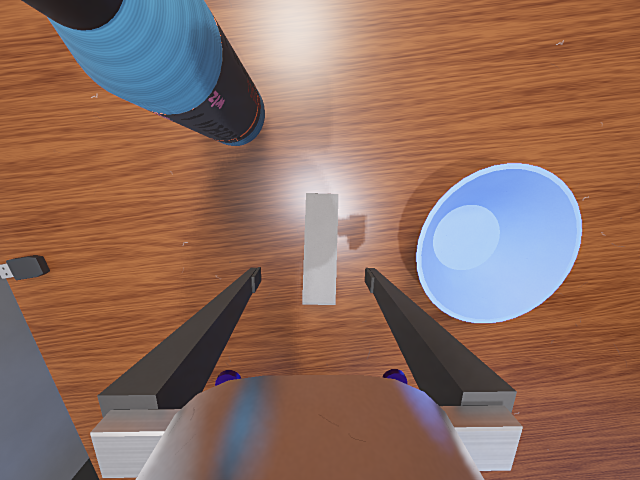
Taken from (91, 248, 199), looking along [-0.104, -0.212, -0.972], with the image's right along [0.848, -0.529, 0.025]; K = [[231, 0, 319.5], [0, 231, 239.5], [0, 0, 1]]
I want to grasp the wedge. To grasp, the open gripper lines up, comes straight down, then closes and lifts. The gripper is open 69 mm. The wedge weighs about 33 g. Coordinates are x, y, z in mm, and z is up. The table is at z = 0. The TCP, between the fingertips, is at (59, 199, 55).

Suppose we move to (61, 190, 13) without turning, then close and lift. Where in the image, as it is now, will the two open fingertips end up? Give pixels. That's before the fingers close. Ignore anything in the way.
(280, 262) and (361, 263)

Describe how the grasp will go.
It's held firmly, and lifts cleanly.

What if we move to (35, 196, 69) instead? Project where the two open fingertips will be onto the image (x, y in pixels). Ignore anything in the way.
(225, 305) and (337, 306)

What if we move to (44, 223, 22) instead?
(236, 243) and (324, 244)

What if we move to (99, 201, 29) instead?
(310, 231) and (401, 232)
